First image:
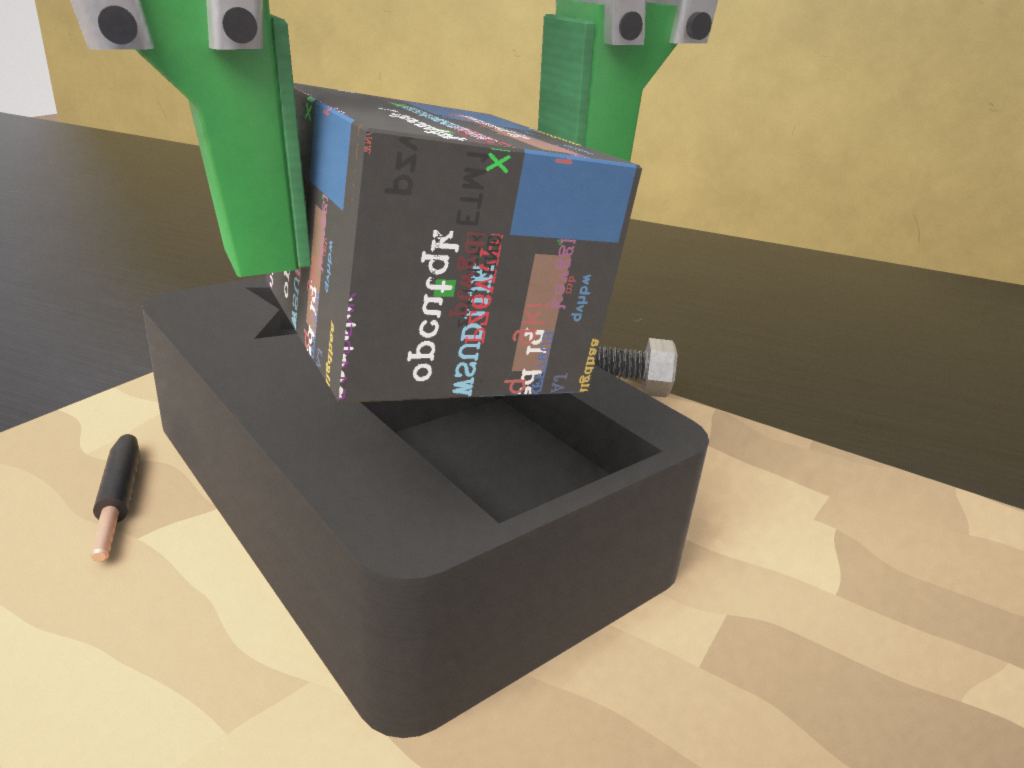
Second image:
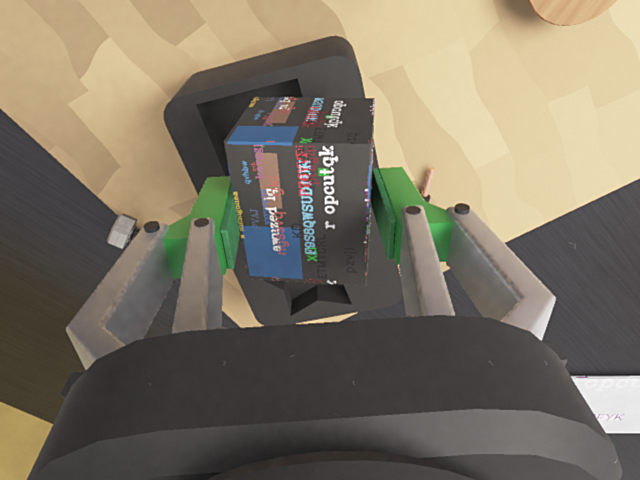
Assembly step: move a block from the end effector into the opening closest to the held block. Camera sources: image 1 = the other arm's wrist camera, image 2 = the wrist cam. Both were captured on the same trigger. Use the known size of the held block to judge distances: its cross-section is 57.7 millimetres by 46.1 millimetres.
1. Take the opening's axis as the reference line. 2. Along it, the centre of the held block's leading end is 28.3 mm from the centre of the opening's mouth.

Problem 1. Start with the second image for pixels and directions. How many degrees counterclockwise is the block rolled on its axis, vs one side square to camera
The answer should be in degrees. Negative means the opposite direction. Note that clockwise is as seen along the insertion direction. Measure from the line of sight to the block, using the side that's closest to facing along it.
16
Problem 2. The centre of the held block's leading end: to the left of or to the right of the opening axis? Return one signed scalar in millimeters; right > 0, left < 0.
23
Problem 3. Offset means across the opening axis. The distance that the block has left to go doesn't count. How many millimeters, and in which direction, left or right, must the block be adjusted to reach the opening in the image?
23 mm, left
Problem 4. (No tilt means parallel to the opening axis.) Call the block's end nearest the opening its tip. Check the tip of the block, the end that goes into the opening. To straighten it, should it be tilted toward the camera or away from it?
Away from it
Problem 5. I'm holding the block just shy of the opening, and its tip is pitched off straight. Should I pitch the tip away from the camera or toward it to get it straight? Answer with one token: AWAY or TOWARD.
AWAY
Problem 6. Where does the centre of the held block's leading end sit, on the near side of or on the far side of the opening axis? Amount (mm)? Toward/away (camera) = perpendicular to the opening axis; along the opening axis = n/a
10 mm to the near side
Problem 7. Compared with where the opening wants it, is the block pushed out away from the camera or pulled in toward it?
Pulled in
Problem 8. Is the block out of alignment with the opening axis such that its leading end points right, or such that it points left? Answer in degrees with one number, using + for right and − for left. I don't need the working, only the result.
7
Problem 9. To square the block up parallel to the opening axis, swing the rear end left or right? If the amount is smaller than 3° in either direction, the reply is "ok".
Right
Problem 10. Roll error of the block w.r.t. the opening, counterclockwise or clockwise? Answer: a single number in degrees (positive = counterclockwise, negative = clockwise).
-12
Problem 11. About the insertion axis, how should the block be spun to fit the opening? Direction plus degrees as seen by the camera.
CCW 12°
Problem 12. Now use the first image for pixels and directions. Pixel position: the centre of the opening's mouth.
x=501, y=421
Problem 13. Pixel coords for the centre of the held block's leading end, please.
x=414, y=333
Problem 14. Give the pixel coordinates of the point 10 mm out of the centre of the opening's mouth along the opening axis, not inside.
x=505, y=384
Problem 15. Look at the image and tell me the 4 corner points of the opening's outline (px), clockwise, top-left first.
x=351, y=394, x=503, y=352, x=662, y=451, x=498, y=523
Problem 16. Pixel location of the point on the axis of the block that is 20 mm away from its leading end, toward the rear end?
x=428, y=234
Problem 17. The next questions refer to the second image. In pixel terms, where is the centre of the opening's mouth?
x=266, y=151
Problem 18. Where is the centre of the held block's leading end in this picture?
x=316, y=165
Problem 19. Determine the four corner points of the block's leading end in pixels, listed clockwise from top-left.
x=254, y=96, x=375, y=97, x=370, y=224, x=269, y=220
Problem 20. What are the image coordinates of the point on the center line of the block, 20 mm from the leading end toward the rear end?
x=310, y=190
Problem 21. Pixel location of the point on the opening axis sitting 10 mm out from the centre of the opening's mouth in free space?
x=264, y=160
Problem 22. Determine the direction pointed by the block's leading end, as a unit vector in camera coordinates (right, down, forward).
[0.13, -0.60, 0.79]
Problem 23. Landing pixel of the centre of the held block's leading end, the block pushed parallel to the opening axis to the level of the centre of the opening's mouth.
x=316, y=139
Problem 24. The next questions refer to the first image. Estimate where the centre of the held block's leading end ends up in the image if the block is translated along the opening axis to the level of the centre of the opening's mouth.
x=412, y=453
